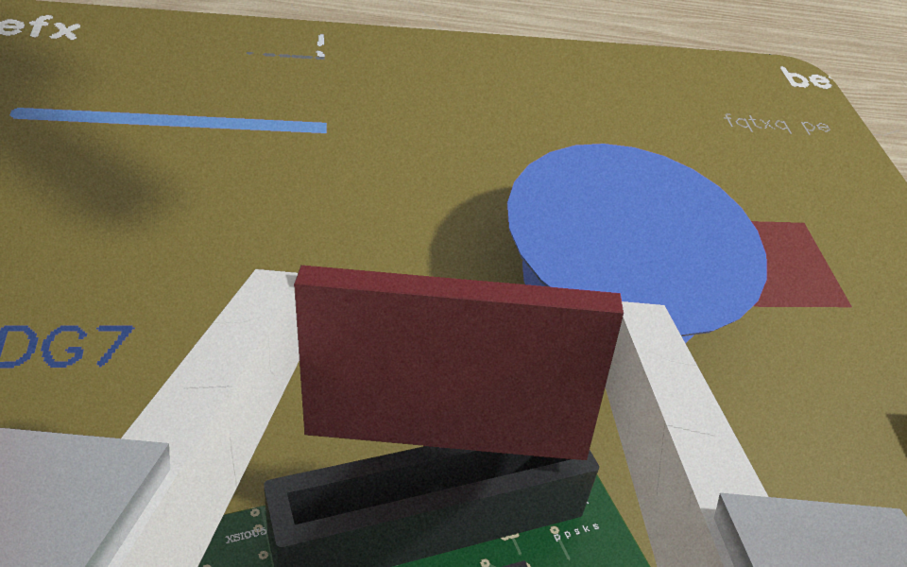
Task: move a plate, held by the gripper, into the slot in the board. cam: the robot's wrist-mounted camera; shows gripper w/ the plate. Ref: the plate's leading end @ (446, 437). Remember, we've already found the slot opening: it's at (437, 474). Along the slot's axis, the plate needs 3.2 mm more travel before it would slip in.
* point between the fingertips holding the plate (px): (456, 325)
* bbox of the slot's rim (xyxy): [287, 431, 576, 525]
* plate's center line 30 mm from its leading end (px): (456, 318)
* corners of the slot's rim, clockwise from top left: (287, 492), (561, 431), (576, 458), (294, 525)
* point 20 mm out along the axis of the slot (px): (448, 403)
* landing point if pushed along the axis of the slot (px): (444, 448)
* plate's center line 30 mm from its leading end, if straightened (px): (463, 323)

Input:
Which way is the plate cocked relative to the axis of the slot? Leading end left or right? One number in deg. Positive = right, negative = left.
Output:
2

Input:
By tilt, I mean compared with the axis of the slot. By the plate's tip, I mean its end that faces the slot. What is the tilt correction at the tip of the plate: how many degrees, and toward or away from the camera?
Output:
2° away from the camera

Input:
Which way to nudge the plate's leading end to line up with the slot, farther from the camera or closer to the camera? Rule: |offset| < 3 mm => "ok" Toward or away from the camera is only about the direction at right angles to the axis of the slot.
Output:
closer

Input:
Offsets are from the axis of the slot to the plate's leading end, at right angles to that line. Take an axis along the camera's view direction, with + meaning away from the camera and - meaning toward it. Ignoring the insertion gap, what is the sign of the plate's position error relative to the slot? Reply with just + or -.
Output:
+

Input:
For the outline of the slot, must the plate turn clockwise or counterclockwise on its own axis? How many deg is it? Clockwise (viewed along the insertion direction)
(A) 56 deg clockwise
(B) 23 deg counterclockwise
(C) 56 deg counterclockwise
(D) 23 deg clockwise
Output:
B
